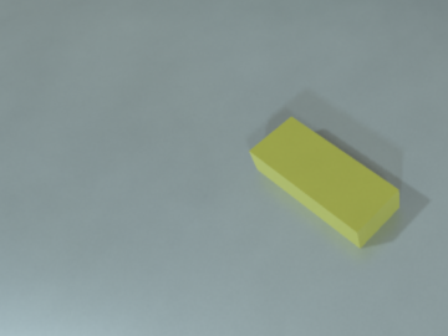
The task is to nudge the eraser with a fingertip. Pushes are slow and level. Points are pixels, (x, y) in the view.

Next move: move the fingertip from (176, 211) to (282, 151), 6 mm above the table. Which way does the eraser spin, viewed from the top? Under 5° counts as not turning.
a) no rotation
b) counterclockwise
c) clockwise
c
